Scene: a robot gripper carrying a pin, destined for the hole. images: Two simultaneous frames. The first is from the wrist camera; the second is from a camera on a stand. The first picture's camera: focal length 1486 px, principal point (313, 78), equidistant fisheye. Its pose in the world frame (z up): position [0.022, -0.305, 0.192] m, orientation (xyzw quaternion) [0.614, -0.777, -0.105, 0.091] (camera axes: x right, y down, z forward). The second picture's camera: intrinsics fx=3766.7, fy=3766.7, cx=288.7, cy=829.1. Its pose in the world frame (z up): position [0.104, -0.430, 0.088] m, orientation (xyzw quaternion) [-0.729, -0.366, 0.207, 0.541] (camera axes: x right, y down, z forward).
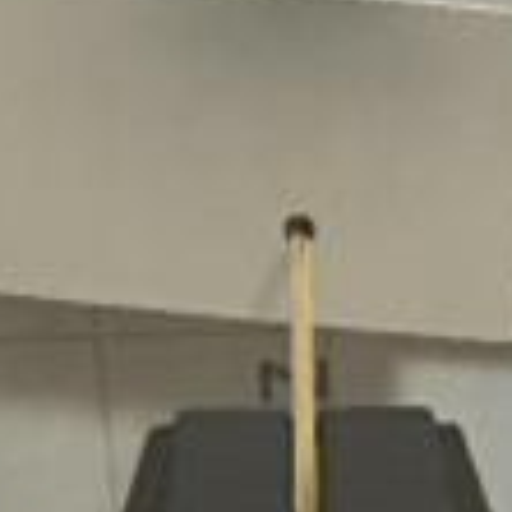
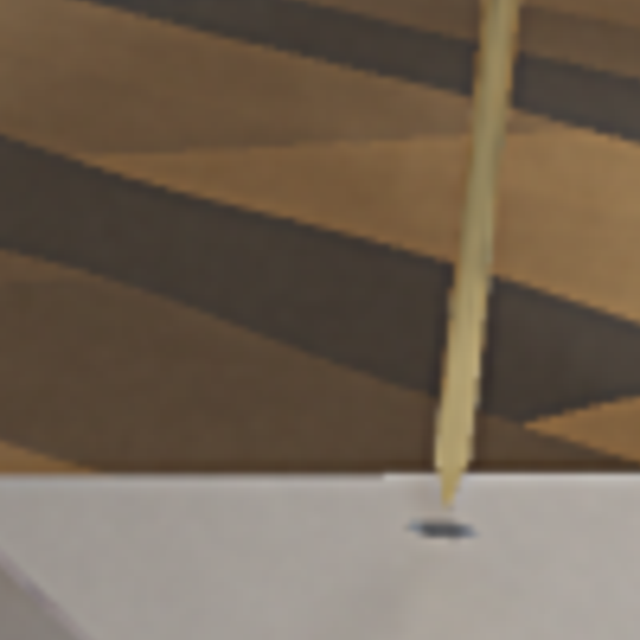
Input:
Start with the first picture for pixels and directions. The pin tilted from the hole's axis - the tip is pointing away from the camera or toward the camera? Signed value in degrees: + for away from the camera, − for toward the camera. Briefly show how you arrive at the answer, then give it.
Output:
If it were straight, the pin would be seen about 22° from end-on
It's seen about 22° from end-on
Its rear end leans 22 - 22 = 0°
So: 0

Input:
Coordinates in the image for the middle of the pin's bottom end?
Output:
(299, 233)

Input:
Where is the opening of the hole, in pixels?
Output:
(299, 230)

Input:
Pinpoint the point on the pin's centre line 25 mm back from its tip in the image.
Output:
(301, 329)

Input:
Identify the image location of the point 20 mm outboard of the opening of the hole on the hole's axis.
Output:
(300, 305)

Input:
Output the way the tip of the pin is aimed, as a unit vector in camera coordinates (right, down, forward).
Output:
[-0.02, -0.27, 0.96]

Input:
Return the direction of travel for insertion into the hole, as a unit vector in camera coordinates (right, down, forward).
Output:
[-0.01, -0.27, 0.96]

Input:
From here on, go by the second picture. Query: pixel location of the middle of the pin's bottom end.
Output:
(446, 507)

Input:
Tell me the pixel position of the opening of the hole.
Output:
(442, 529)

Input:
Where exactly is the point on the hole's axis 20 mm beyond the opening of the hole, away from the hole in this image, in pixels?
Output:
(483, 161)

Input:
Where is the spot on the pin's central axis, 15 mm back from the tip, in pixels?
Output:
(476, 233)

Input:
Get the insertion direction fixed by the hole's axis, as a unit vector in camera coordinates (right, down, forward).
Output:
[-0.09, 0.94, 0.33]

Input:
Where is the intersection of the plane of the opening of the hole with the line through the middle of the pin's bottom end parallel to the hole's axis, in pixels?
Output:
(444, 530)

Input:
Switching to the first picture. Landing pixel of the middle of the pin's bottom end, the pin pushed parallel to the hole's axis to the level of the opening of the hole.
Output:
(299, 229)

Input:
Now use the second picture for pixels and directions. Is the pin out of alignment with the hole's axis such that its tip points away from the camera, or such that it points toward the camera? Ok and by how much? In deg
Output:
0°
